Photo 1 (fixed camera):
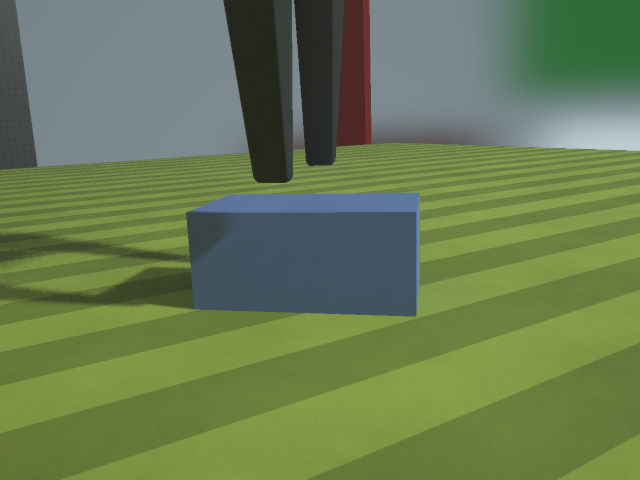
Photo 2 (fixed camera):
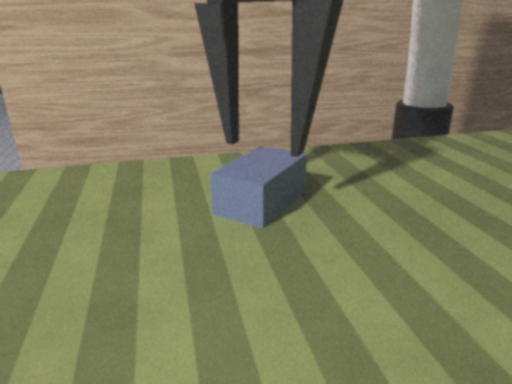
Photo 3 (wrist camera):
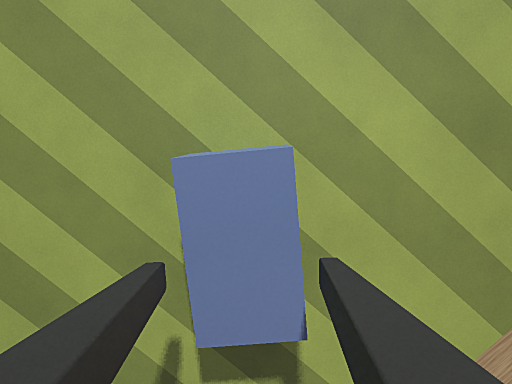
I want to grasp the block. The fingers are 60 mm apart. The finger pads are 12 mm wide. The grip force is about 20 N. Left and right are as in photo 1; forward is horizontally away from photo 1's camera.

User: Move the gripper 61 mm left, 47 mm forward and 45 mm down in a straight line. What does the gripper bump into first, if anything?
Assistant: The block
